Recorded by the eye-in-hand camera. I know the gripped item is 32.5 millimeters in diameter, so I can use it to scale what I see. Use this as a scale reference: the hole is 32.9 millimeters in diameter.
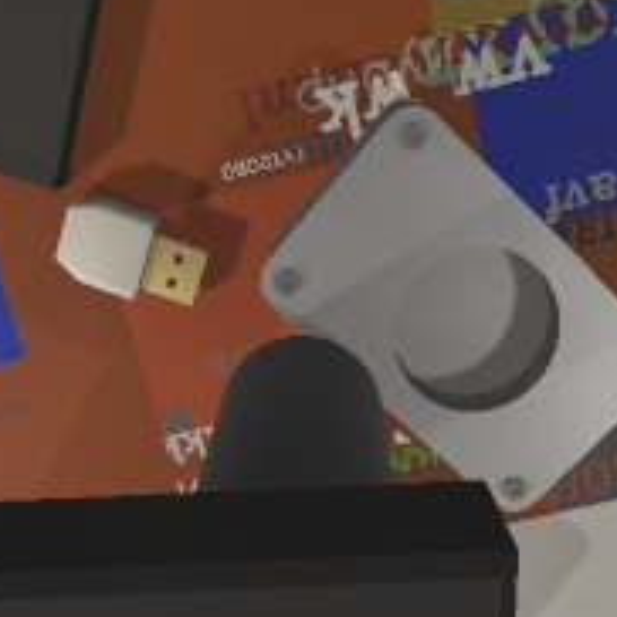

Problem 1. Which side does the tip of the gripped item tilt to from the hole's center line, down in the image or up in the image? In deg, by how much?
0 degrees
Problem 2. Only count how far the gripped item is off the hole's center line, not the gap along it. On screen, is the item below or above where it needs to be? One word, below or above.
below
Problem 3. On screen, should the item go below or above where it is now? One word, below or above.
above
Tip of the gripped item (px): [301, 417]
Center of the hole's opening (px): [476, 331]
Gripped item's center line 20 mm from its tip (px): [299, 448]
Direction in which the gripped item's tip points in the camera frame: [0.02, -0.44, 0.90]
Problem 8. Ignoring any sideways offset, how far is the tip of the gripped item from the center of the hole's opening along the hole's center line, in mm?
Can't tell exactly from nearly end-on: probably 0 to 22 mm. A side view would help.
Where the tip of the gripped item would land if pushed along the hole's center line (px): [302, 407]
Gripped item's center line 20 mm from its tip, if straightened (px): [299, 448]
